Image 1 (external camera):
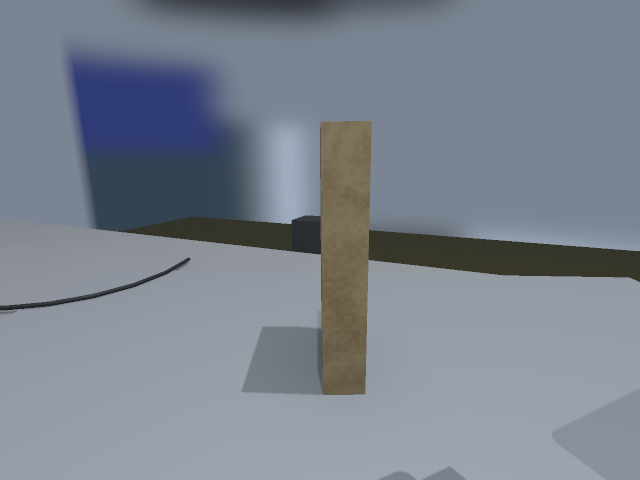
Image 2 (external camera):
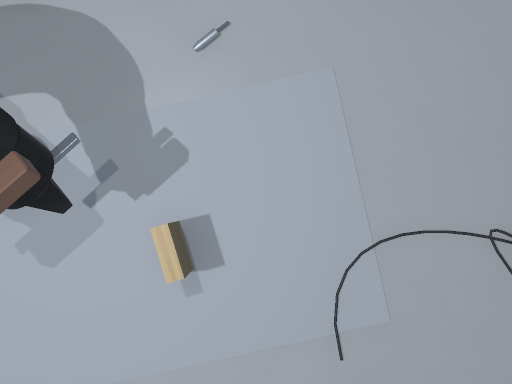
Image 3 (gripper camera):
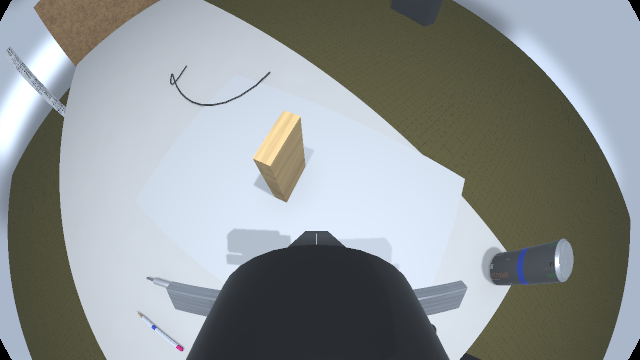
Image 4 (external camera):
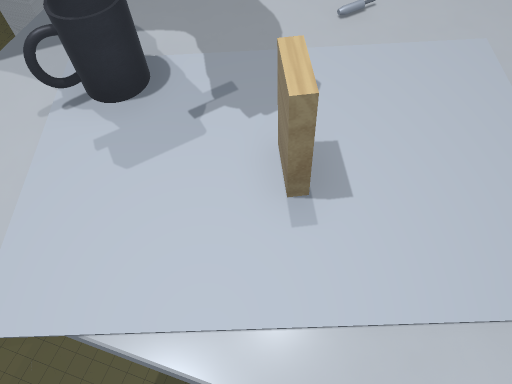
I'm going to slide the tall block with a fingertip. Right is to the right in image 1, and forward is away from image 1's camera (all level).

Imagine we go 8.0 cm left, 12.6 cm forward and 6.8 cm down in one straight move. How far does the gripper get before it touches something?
About 11.8 cm
